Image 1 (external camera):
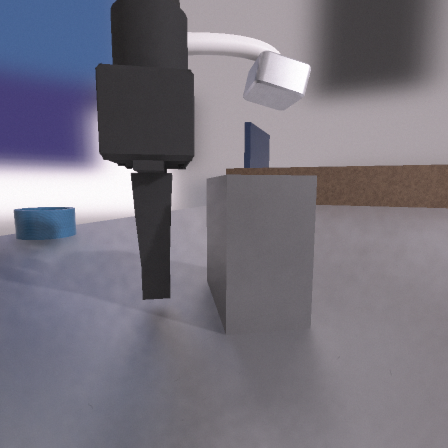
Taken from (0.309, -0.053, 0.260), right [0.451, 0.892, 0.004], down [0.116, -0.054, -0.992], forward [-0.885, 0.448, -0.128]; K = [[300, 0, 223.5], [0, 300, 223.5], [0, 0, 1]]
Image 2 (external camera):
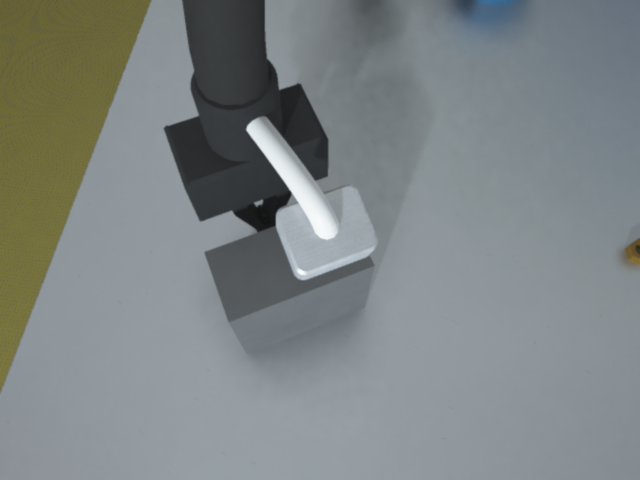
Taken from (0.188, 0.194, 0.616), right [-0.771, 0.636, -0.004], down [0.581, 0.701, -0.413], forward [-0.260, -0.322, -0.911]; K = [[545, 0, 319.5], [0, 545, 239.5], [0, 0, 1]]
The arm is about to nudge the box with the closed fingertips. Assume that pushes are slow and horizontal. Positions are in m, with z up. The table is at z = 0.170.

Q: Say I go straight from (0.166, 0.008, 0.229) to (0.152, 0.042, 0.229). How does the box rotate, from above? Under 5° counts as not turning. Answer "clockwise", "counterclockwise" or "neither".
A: counterclockwise
